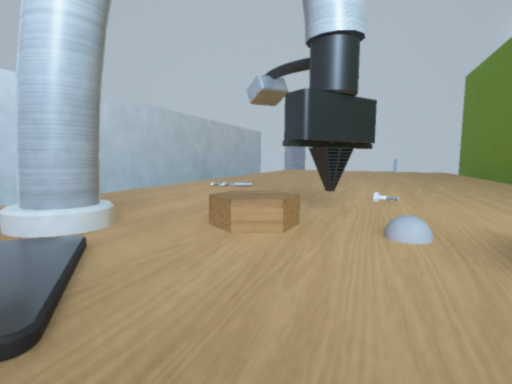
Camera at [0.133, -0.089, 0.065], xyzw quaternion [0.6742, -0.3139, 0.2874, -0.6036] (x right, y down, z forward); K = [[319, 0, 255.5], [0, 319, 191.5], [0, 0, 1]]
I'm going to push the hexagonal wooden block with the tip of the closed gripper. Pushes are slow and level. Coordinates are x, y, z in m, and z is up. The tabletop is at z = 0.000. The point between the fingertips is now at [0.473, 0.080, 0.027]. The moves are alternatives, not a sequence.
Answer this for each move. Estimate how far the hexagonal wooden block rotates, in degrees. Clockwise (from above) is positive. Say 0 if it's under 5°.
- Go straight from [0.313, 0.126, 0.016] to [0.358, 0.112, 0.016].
0
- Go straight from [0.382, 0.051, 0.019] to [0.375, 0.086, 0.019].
0
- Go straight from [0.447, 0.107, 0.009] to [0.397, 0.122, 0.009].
-13
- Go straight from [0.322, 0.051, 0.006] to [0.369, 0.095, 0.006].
-24
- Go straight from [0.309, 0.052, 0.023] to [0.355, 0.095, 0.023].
0
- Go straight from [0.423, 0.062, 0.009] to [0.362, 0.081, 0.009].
35
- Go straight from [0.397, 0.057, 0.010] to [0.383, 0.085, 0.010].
0
